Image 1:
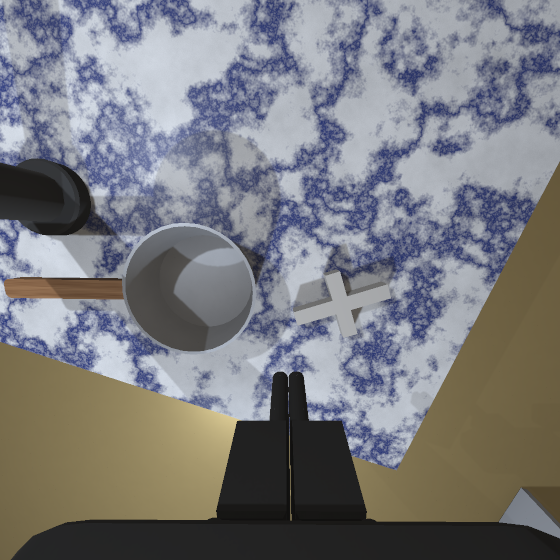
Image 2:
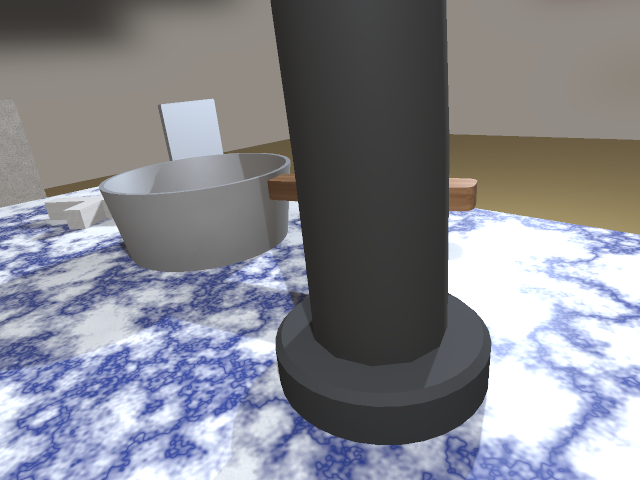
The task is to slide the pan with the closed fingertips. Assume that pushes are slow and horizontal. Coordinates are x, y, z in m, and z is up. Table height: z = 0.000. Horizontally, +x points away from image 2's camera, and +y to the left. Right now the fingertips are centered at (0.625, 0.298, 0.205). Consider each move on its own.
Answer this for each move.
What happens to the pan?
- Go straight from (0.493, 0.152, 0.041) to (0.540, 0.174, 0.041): It slides, and turns counterclockwise by about 10° (seen from above).
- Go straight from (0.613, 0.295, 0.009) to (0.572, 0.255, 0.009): It slides, and turns counterclockwise by about 10° (seen from above).
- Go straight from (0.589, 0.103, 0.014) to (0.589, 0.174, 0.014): It slides, and turns counterclockwise by about 25° (seen from above).
